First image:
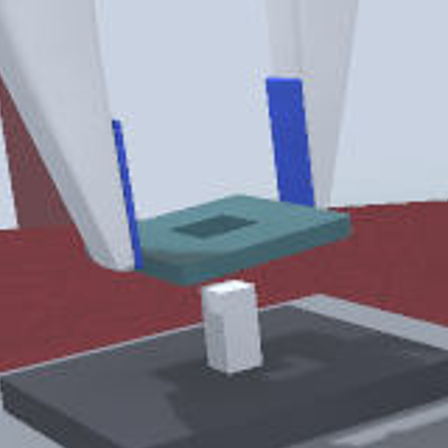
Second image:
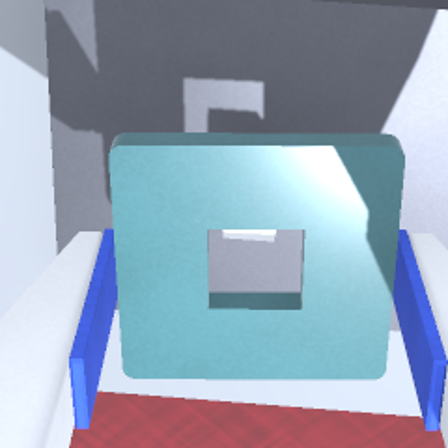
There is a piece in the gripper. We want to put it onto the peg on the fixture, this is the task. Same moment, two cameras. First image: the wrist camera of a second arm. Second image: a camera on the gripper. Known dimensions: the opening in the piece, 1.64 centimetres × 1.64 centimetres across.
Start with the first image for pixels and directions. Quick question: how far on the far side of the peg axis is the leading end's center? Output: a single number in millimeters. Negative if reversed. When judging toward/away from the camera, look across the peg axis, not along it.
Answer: -0.1

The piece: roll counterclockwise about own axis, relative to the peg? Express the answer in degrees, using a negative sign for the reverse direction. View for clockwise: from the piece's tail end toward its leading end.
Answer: 2.7

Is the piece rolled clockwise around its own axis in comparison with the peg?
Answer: no

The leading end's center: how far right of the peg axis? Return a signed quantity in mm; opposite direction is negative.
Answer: -1.7

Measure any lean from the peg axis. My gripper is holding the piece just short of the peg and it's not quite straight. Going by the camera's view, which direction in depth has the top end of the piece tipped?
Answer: Toward the camera

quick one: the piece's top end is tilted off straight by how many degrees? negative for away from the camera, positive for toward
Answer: +2.9°
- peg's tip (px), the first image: (227, 286)
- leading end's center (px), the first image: (216, 246)
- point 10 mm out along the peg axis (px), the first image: (223, 246)
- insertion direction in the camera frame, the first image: [0.10, 0.94, 0.33]
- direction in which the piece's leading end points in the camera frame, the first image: [0.13, 0.92, 0.37]
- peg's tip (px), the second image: (250, 218)
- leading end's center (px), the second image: (255, 254)
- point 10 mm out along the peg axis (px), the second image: (247, 249)
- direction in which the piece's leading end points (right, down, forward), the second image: [0.00, -0.41, 0.91]
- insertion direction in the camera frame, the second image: [0.05, -0.43, 0.90]
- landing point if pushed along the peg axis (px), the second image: (257, 222)
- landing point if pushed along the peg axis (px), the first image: (220, 287)

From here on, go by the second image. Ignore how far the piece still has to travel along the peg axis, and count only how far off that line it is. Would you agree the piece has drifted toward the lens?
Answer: No

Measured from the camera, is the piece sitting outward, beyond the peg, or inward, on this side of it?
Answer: Outward
